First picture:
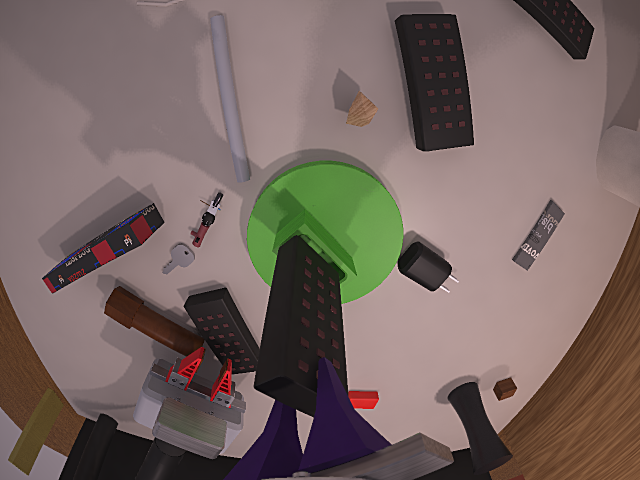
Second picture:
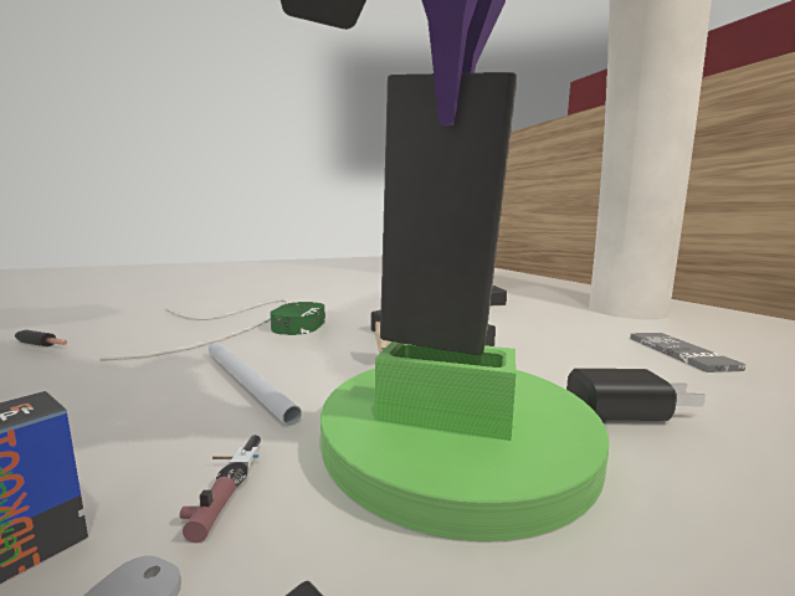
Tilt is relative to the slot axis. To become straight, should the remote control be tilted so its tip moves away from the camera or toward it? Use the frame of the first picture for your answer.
It should be tilted so its tip moves away from the camera.

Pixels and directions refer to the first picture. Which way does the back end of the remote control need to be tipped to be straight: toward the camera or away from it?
The back end needs to be tipped toward the camera.

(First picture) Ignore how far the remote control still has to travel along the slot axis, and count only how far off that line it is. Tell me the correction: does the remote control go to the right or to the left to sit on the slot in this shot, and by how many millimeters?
To the right, 4 millimeters

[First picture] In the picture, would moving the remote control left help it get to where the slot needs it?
No

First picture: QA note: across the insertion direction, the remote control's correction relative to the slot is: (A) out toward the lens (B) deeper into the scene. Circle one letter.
B

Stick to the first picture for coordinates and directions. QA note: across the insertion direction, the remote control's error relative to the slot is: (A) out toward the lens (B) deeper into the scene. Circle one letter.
A

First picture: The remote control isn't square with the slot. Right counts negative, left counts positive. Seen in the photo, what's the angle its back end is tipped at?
2°

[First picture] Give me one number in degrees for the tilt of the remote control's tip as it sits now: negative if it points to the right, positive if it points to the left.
-2°
